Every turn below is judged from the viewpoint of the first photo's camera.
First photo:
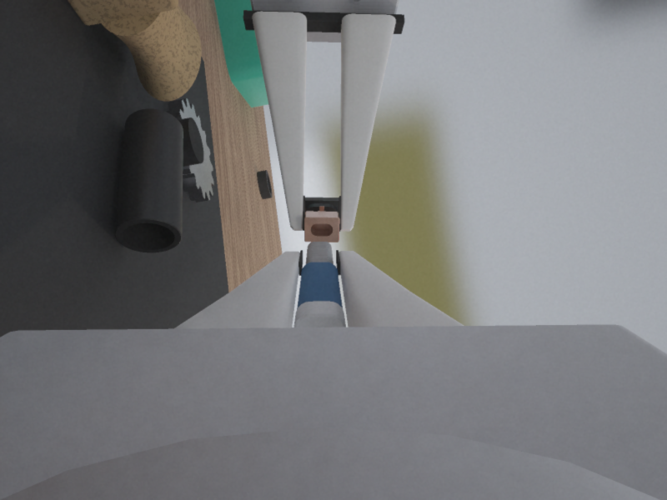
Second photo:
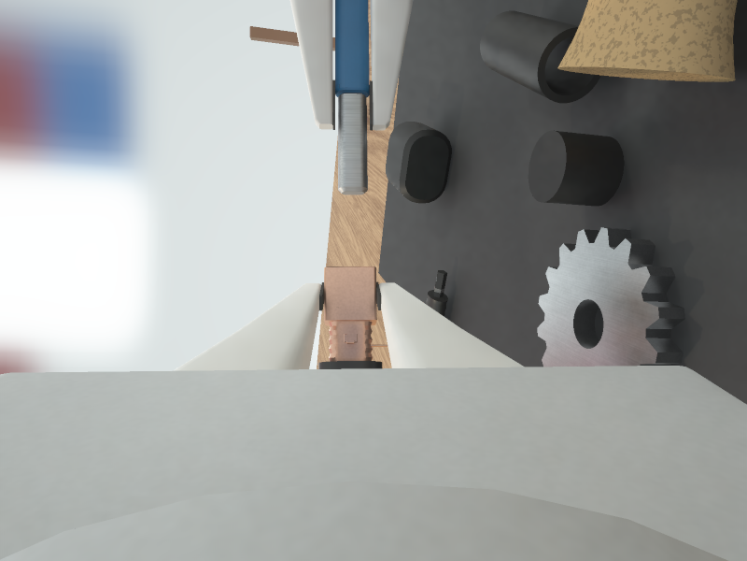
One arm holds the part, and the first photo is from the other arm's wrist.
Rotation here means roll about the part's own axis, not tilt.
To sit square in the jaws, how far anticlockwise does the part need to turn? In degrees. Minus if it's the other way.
0
